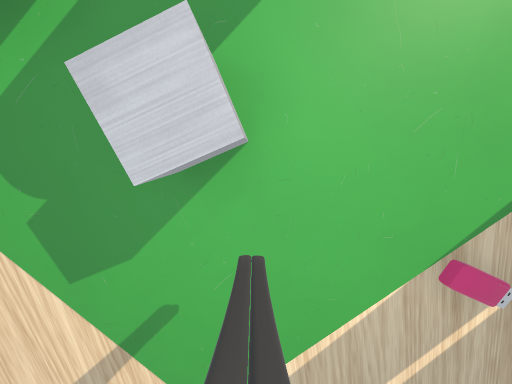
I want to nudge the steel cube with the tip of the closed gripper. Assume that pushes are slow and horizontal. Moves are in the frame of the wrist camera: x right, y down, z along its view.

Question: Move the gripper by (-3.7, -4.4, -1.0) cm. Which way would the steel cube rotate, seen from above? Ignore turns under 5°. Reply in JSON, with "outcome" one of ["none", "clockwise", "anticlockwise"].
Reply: {"outcome": "clockwise"}
